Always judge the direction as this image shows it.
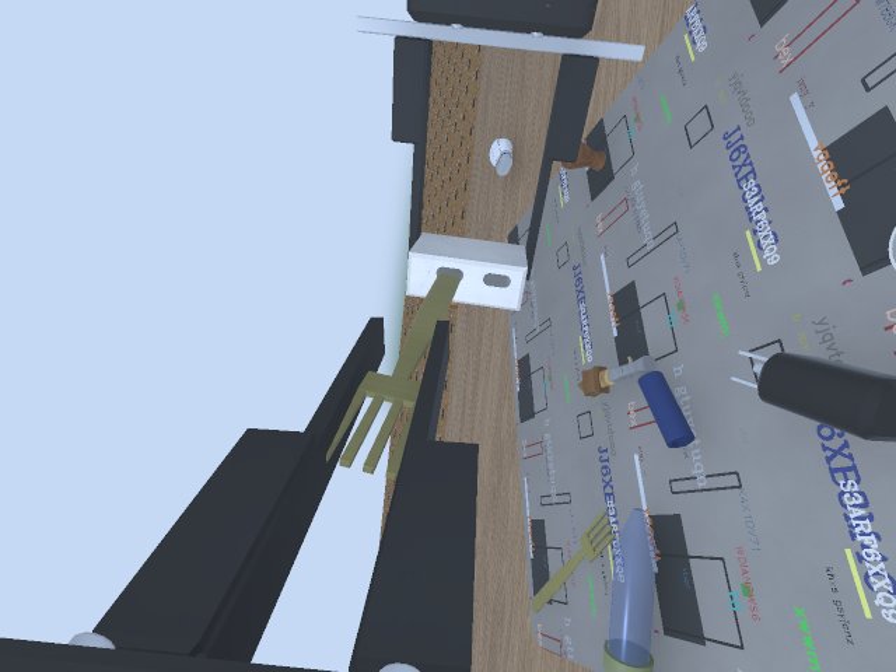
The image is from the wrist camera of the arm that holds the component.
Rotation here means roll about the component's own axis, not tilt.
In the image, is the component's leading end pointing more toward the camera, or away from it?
away
